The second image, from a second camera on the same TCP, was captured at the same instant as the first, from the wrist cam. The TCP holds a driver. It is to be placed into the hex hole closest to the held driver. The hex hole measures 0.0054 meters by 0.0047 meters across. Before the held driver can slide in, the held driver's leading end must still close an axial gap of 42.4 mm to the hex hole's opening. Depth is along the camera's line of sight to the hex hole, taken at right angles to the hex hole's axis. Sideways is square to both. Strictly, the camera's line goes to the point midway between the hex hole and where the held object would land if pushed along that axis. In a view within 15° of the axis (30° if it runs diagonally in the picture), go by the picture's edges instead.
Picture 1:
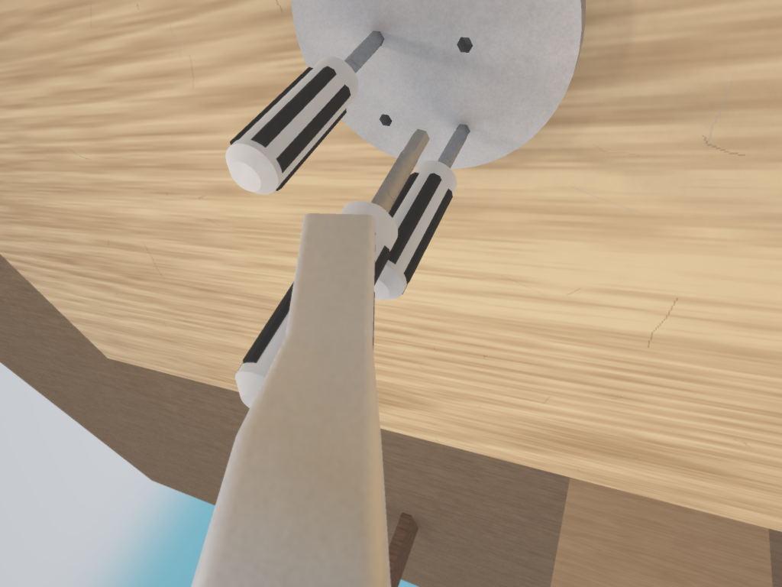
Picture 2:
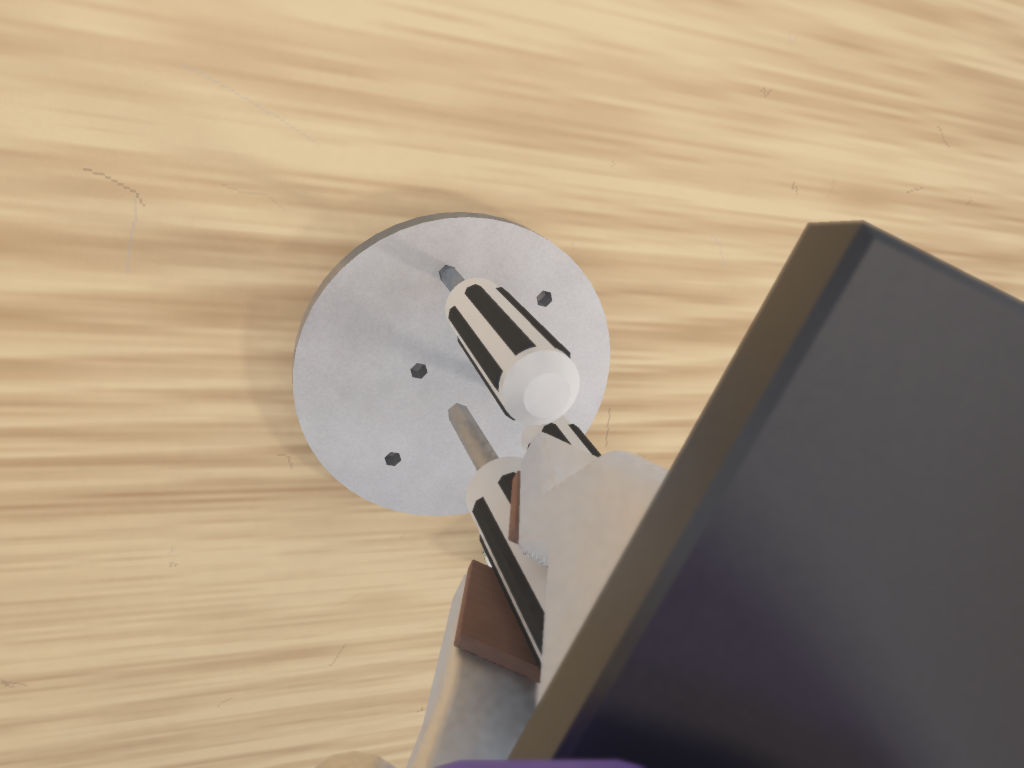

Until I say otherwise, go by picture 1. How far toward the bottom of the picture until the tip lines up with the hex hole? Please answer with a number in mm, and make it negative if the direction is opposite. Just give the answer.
-7
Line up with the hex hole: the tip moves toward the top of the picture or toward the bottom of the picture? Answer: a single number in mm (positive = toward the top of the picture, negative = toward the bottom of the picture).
7
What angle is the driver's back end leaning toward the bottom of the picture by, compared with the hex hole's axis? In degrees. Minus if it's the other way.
3
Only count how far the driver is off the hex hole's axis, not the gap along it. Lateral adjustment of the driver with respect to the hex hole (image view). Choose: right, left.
Left
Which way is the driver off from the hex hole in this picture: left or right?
right
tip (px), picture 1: (421, 136)
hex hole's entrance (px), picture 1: (464, 45)
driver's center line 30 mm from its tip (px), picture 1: (380, 205)
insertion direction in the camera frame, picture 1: [0.38, -0.71, 0.59]
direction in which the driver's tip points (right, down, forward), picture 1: [0.37, -0.74, 0.56]
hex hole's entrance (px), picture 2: (419, 370)
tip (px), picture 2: (457, 412)
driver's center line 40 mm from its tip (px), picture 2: (508, 499)
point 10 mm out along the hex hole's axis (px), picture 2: (425, 384)
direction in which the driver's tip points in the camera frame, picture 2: [-0.31, -0.36, 0.88]
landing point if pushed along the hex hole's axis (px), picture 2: (424, 347)
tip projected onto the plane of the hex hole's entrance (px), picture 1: (465, 68)
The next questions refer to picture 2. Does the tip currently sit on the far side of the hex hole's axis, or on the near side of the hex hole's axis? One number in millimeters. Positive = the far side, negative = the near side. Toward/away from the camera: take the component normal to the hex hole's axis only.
-6
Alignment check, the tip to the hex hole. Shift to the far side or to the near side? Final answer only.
far side
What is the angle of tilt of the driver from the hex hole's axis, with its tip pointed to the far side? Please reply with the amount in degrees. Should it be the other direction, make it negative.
2
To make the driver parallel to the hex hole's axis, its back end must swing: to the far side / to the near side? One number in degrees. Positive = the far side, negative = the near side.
2
